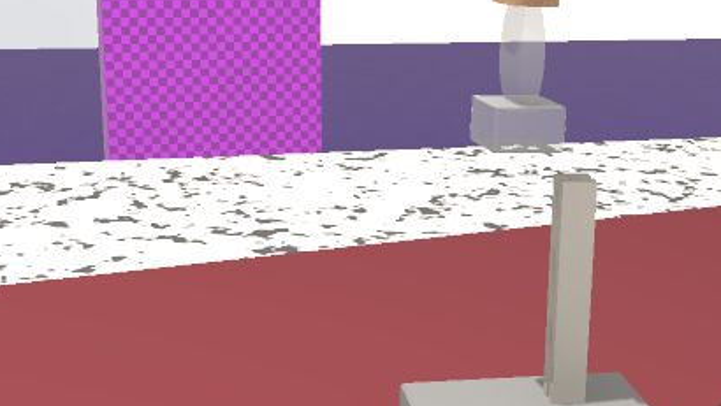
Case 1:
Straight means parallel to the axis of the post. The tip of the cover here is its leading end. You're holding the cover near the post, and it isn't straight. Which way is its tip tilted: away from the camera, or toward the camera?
toward
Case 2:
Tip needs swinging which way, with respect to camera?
Away from the camera.
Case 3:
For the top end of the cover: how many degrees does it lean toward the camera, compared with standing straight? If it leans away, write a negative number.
-3°
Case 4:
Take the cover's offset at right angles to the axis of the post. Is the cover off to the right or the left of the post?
It's off to the left.
